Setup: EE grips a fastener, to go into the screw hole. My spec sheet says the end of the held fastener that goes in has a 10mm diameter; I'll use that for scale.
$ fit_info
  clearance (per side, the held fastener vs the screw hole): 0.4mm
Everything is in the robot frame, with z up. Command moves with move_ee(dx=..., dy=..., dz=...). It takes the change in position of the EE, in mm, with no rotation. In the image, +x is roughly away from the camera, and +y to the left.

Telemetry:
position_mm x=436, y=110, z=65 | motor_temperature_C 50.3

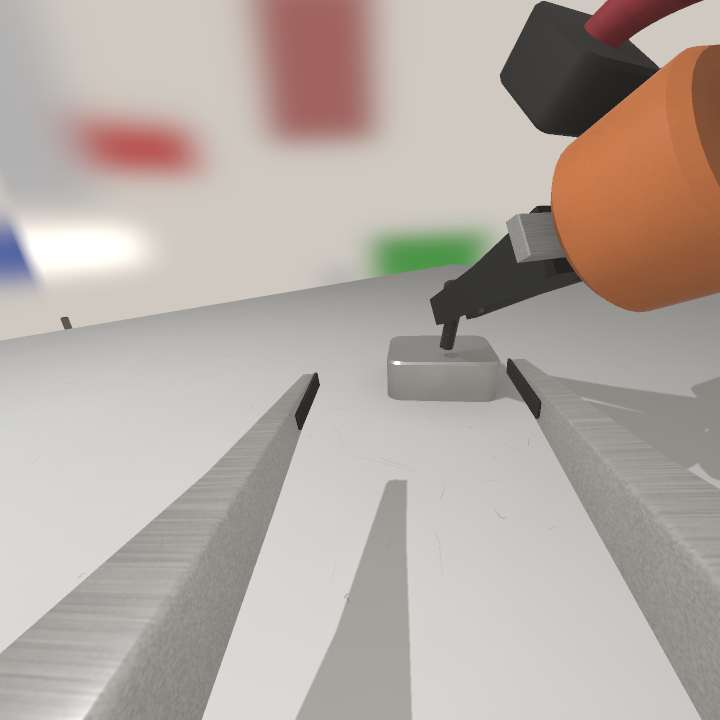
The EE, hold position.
move_ee(dx=0, dy=0, dz=0)
